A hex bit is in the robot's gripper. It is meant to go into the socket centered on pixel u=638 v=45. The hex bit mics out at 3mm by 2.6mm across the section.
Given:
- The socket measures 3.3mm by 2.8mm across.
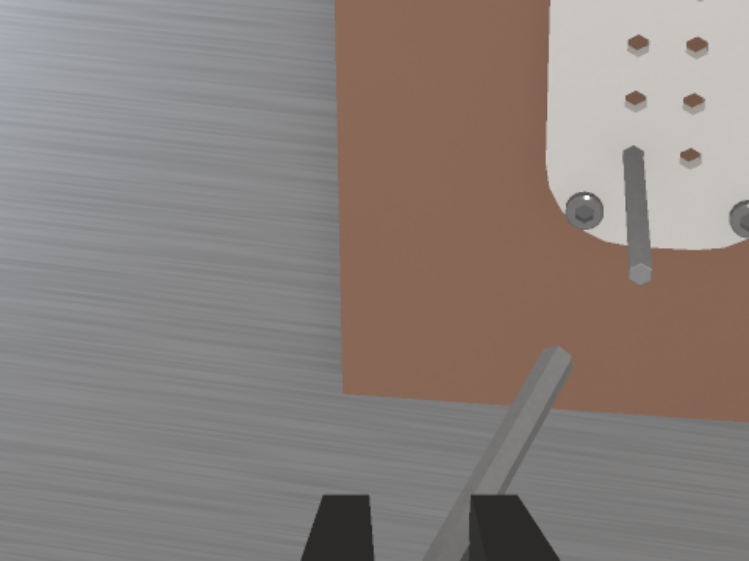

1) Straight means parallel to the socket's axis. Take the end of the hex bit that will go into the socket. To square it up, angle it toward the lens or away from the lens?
Away from the lens
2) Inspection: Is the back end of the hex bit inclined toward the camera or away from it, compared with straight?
The back end is inclined 7° away from the camera.
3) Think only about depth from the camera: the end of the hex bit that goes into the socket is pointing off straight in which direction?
Toward the camera
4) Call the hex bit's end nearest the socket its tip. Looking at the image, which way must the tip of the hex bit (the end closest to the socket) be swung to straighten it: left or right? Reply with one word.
left
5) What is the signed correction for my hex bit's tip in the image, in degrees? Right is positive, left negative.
-19°
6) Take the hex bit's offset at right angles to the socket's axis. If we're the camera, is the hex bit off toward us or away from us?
toward us
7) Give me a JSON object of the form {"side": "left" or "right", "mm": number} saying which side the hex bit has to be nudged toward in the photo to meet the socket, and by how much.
{"side": "right", "mm": 9.2}
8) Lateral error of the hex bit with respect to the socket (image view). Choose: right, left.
Left
